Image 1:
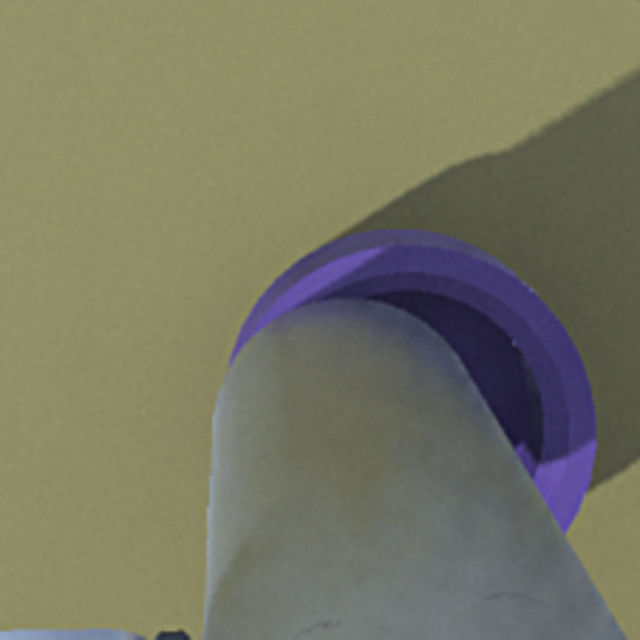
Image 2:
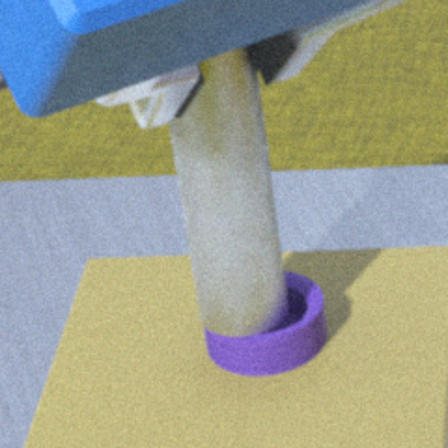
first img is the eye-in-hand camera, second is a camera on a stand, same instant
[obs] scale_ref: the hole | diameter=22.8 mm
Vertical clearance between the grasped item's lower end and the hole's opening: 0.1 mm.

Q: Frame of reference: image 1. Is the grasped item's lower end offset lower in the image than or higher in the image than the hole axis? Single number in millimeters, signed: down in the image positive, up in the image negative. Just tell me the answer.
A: +0.1

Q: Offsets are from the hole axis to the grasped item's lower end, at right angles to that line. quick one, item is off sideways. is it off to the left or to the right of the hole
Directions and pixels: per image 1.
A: to the left

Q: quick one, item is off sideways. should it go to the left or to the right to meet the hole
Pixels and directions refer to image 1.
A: to the right

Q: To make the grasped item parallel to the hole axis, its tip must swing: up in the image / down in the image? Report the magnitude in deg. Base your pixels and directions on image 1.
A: 0°
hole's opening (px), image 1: (410, 431)
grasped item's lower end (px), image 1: (347, 432)
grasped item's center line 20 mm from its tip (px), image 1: (362, 495)
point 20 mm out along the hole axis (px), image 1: (434, 493)
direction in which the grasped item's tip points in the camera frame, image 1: [0.01, 0.01, 1.00]
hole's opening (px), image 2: (262, 304)
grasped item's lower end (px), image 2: (244, 311)
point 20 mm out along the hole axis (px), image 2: (253, 237)
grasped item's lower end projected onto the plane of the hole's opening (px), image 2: (244, 311)
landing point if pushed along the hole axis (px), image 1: (346, 432)

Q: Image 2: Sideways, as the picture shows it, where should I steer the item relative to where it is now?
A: Further right

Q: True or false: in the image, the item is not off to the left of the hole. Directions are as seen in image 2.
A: False
